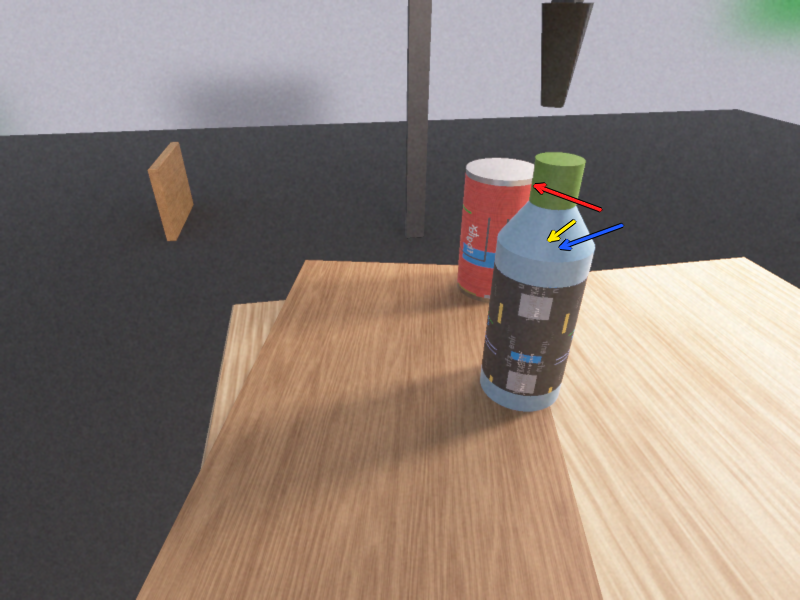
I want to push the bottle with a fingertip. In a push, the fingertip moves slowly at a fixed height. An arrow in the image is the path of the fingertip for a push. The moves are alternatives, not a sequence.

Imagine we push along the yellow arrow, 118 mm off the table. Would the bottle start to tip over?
Yes

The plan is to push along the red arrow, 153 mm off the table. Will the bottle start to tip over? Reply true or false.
true

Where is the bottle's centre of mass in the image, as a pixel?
(533, 305)
